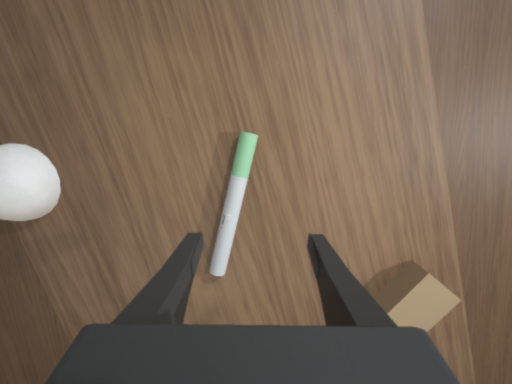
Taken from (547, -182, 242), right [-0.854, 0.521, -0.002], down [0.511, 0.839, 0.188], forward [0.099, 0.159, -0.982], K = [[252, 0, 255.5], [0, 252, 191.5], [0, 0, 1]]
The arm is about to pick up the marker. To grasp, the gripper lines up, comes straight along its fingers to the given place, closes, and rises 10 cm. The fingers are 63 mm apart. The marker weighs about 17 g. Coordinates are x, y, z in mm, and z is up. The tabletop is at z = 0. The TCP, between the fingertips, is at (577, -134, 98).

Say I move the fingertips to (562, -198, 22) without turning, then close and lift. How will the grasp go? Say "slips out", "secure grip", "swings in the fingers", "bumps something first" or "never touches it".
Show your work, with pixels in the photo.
Open fingertips: (195, 135) and (269, 136)
Their height above the table: 22 mm
Way in: clear.
Between the pads: nothing. They close 5 mm short of it.
Answer: never touches it

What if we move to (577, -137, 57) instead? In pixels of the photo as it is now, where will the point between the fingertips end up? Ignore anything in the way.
(253, 215)

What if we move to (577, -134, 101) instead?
(255, 241)

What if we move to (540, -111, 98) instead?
(327, 239)

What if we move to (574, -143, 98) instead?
(251, 224)

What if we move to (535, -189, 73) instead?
(266, 124)

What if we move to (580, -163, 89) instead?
(227, 198)

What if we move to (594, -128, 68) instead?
(240, 241)

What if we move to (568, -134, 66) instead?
(266, 216)
